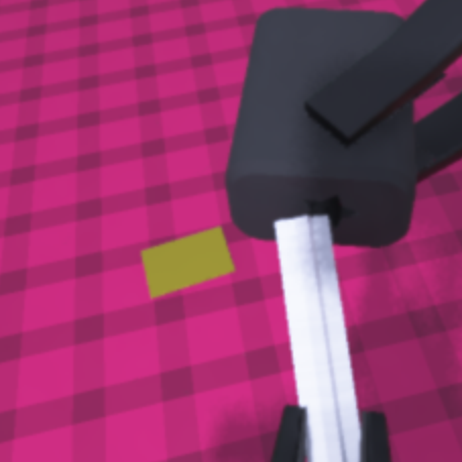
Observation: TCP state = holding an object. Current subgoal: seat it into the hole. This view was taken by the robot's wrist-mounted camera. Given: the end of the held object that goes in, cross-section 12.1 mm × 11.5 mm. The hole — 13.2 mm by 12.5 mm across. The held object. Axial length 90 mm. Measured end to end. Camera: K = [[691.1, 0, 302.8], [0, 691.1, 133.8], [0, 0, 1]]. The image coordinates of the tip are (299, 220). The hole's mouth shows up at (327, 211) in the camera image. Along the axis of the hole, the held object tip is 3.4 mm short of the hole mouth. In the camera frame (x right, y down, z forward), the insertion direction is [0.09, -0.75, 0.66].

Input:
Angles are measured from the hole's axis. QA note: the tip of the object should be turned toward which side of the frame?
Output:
Right
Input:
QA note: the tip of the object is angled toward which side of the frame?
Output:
Left
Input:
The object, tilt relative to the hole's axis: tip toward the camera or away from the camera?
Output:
Toward
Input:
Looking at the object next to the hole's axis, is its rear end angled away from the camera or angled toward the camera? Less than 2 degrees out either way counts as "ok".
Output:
Away
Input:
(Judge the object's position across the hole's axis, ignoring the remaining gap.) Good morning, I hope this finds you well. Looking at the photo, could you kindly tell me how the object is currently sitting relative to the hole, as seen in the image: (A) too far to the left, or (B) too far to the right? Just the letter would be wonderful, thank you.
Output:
A
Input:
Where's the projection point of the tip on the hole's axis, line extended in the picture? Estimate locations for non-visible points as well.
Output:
(326, 224)
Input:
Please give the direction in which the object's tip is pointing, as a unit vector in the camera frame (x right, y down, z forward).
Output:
[-0.14, -0.96, 0.22]
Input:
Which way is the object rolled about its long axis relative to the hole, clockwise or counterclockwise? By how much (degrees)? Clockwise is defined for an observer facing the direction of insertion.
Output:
Counterclockwise, 3 degrees
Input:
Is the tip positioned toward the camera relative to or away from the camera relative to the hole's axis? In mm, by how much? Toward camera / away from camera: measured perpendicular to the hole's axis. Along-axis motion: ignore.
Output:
Toward, 0.7 mm
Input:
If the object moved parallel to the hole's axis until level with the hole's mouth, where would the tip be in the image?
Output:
(300, 207)
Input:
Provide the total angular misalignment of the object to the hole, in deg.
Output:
31 degrees
